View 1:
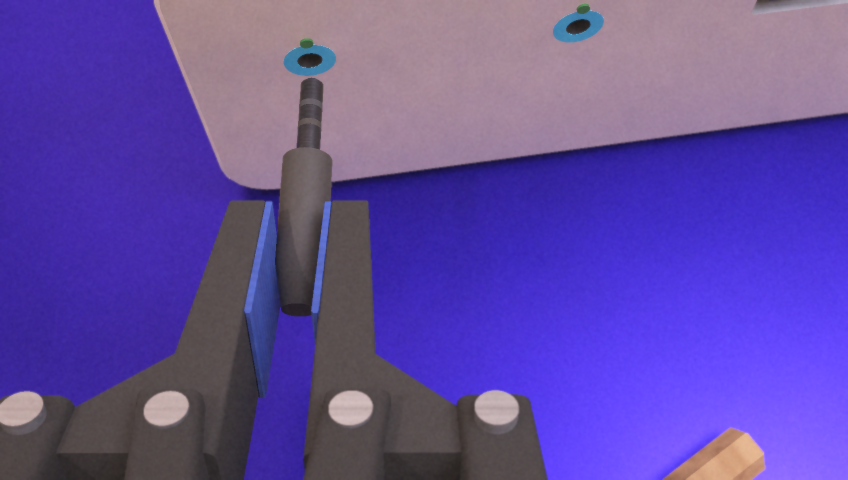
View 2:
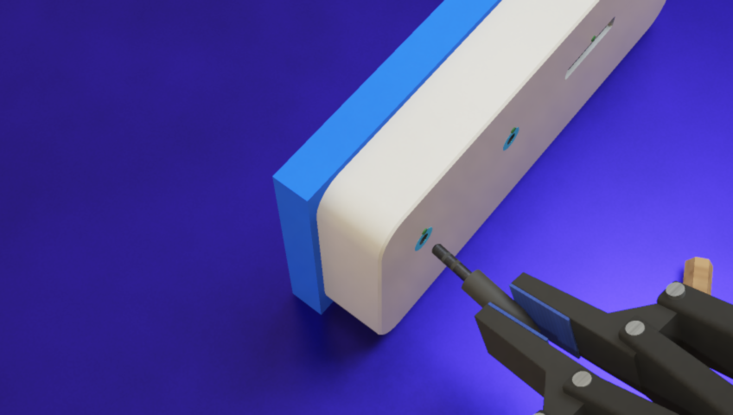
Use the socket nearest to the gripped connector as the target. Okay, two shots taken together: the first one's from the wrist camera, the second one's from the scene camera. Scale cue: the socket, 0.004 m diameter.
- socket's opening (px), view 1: (309, 60)
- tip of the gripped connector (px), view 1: (312, 82)
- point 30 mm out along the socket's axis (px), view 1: (331, 234)
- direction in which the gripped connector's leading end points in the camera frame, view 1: [0.00, -0.89, 0.45]
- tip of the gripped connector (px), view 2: (435, 247)
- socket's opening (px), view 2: (423, 239)
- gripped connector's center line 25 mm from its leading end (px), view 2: (499, 305)
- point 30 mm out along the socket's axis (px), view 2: (511, 300)
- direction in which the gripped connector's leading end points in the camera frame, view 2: [-0.67, -0.62, 0.41]
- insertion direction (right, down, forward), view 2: [-0.78, -0.54, 0.32]
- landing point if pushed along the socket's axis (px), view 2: (423, 239)
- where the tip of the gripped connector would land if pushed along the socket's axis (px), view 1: (309, 60)

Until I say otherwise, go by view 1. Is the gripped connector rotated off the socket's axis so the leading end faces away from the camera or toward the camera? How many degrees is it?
away, 3°
